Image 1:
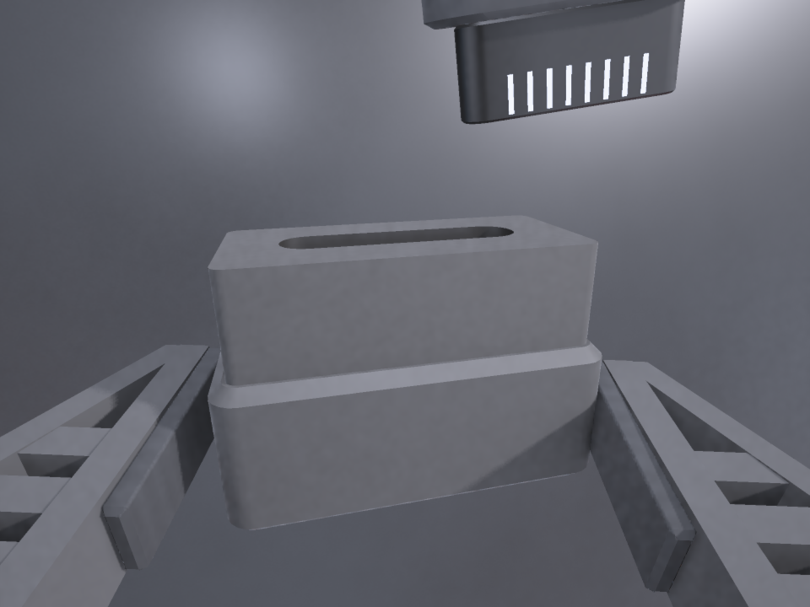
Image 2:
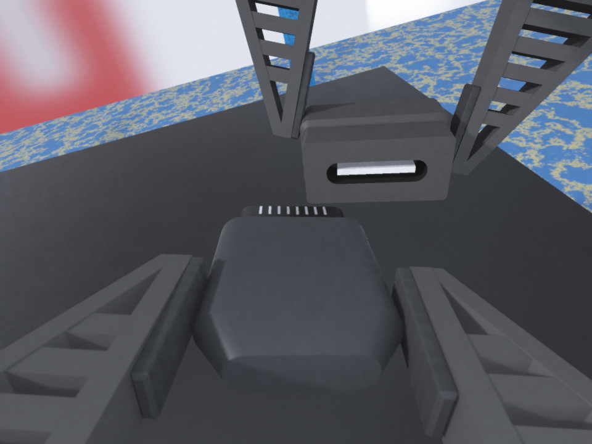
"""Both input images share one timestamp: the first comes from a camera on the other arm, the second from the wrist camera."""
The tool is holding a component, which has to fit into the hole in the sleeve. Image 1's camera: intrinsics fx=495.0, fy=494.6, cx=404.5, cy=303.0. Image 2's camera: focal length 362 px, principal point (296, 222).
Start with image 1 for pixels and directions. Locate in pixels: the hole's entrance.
(400, 236)
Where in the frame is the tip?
(567, 106)
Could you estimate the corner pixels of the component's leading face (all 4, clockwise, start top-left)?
(458, 120), (655, 89), (683, 92), (469, 126)
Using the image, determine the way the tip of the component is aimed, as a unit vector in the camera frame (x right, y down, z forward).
[0.13, 0.88, 0.46]
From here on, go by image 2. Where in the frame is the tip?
(292, 215)
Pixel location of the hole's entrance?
(376, 172)
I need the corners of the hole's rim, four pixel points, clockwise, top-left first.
(326, 163), (428, 159), (425, 181), (327, 184)
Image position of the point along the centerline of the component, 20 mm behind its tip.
(295, 270)
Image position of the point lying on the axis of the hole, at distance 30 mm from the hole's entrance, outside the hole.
(391, 257)
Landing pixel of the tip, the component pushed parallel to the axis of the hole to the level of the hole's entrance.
(297, 189)
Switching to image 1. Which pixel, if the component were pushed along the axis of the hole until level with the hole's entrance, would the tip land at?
(557, 219)
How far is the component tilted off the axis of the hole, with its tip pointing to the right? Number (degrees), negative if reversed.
5.6
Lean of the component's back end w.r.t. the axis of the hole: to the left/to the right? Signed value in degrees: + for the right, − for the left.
-5.6
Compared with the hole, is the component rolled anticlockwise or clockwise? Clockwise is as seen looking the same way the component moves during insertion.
Clockwise
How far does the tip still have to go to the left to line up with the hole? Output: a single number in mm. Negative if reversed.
15.7
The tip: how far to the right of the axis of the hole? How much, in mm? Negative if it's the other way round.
15.7
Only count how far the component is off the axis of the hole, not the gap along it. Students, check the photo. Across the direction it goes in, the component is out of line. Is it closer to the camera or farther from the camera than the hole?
Farther
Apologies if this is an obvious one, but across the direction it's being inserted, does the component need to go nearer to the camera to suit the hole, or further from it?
nearer
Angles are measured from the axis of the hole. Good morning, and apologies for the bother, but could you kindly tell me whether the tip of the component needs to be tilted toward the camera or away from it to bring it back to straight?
Toward
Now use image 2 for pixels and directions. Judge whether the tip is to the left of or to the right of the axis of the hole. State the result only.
Left
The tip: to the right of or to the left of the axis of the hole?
Left
